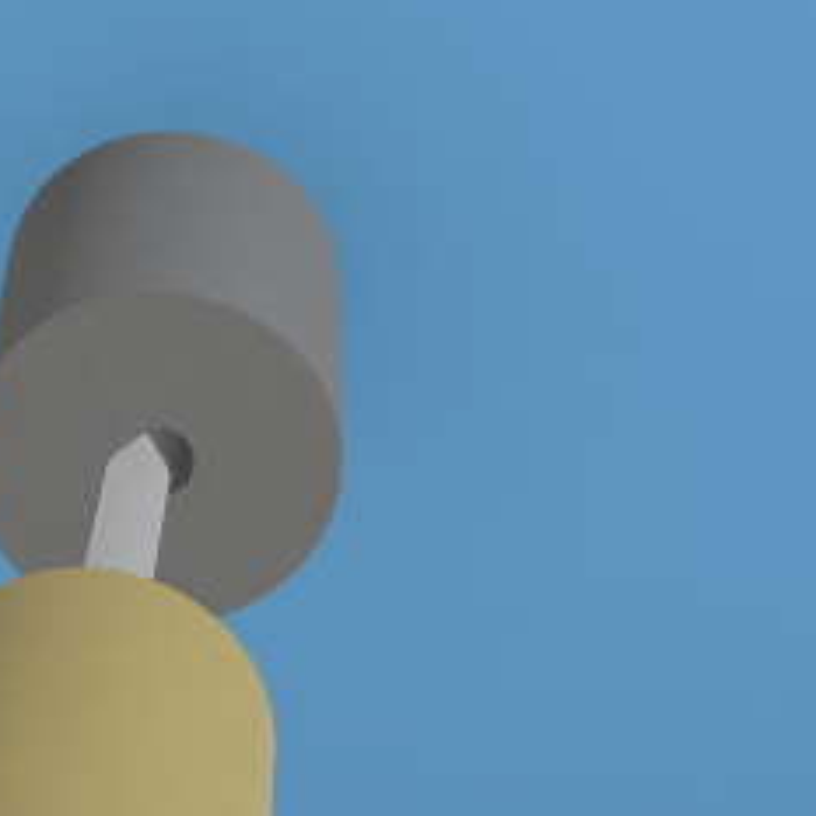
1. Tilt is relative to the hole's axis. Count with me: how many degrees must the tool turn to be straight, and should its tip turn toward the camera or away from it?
6 degrees, toward the camera.

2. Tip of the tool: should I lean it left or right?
Left.

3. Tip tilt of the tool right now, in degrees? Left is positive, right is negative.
-2°

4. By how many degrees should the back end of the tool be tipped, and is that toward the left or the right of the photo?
2°, toward the right.

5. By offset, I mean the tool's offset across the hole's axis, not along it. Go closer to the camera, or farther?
Farther.

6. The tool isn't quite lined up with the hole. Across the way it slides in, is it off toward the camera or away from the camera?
toward
